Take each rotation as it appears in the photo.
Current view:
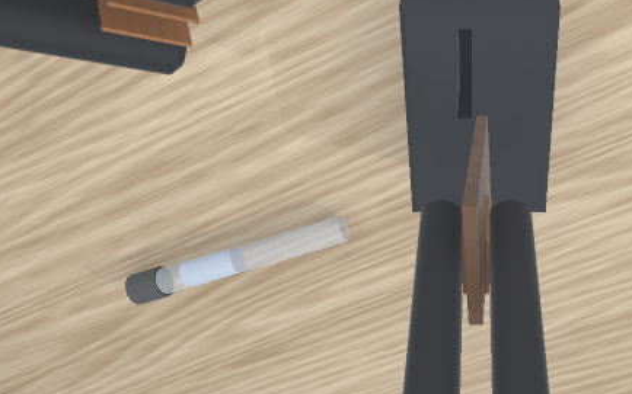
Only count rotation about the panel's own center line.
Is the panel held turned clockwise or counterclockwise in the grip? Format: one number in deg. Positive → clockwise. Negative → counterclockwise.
-3
